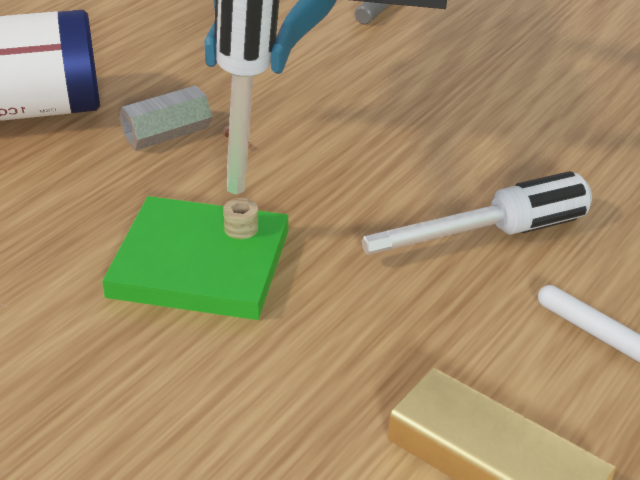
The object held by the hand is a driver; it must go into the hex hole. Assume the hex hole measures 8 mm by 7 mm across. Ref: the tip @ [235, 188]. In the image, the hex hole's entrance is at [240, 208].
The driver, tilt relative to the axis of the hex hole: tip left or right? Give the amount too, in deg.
4° left

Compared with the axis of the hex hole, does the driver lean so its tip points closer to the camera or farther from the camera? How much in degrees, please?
8° farther

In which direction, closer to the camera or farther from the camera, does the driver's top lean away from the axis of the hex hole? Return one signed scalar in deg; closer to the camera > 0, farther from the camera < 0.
+8

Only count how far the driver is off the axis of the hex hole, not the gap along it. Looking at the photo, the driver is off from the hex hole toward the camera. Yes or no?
No

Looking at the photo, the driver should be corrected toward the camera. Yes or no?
Yes

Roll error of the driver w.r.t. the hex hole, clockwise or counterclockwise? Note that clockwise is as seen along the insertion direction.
Clockwise

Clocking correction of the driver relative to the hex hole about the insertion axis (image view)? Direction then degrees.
CCW 10 deg
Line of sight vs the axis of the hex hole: 53°
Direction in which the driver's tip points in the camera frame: [-0.10, 0.68, 0.73]
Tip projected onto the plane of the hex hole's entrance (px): [236, 203]
